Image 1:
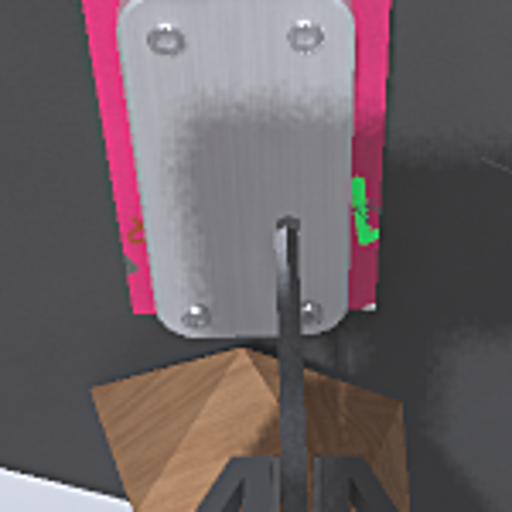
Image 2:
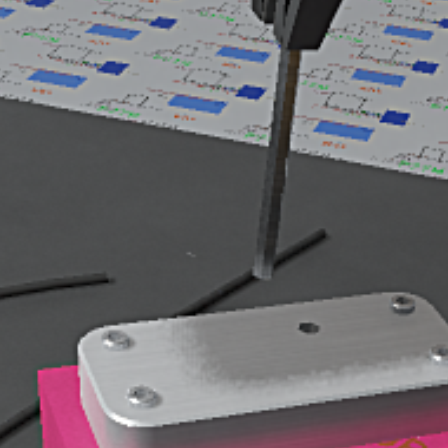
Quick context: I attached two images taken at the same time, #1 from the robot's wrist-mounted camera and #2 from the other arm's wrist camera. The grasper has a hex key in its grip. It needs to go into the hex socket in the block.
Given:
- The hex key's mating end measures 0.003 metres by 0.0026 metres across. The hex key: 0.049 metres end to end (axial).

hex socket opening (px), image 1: [288, 225]
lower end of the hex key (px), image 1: [286, 234]
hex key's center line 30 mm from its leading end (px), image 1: [293, 450]
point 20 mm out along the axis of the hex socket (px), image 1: [291, 346]
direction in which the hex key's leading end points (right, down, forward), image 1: [-0.04, -0.82, 0.57]
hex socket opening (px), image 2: [309, 328]
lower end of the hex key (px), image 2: [262, 275]
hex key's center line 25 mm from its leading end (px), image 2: [285, 94]
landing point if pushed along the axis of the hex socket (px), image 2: [258, 335]
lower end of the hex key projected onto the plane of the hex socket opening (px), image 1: [284, 177]
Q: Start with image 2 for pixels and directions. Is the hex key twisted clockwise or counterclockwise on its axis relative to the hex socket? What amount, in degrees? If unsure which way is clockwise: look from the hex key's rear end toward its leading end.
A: Can't tell exactly from this view: probably between 22.0 degrees clockwise and 12.0 degrees counterclockwise. I'd look again from closer, or from another side.
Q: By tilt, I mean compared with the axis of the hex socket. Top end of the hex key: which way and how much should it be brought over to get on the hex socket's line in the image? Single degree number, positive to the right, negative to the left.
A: -3.2°
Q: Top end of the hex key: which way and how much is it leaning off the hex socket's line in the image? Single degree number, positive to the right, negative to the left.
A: 3.2°
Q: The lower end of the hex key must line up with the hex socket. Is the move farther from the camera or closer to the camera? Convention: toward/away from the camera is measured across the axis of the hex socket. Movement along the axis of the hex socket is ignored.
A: farther
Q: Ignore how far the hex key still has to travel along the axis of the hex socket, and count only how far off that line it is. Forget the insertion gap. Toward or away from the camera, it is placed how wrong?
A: Too much toward the camera
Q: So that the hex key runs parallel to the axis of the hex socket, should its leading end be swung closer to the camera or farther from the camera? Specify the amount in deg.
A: farther, 1.5 degrees
